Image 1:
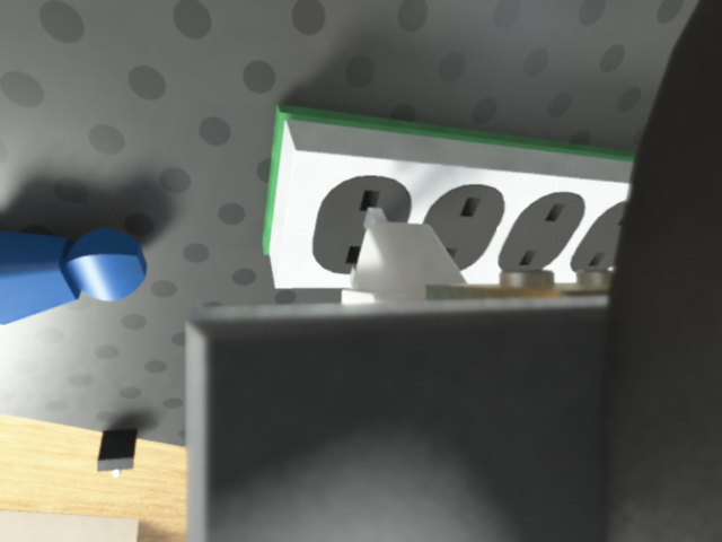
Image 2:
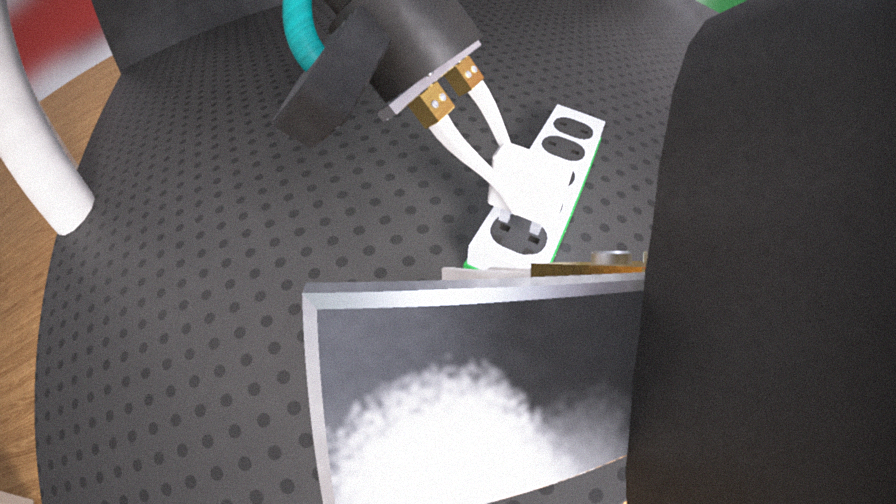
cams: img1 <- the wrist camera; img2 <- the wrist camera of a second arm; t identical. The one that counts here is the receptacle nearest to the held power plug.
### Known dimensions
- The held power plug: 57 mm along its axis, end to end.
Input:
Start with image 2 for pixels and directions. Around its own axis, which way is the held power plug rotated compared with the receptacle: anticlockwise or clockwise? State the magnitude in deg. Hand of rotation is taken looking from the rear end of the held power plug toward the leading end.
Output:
0 deg
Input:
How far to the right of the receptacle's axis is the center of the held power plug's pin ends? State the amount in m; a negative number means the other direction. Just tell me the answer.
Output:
-0.001
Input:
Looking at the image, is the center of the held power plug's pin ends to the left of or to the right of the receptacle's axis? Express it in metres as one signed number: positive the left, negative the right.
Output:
+0.001
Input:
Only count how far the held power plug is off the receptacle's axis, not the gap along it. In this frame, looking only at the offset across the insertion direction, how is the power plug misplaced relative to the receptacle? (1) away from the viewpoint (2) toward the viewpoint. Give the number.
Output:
2
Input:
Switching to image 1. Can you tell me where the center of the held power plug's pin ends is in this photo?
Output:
(363, 245)
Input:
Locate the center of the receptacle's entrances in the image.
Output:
(361, 229)
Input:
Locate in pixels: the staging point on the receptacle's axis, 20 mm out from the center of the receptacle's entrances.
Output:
(378, 268)
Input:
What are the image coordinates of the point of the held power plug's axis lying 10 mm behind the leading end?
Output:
(372, 265)
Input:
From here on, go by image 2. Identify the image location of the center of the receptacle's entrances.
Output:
(519, 233)
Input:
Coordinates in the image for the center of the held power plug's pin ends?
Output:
(519, 226)
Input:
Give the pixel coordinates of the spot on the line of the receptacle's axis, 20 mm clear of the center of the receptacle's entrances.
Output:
(524, 214)
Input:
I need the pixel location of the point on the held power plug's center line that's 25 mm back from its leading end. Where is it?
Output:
(525, 199)
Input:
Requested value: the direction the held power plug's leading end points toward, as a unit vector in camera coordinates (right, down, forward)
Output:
[0.00, 0.60, 0.80]
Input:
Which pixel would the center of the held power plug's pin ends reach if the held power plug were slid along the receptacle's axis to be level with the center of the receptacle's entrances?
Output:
(516, 235)
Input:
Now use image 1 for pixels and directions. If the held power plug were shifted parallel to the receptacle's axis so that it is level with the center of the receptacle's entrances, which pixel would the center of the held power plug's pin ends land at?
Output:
(355, 227)
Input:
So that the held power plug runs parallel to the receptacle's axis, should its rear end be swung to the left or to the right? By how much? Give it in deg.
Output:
0 deg
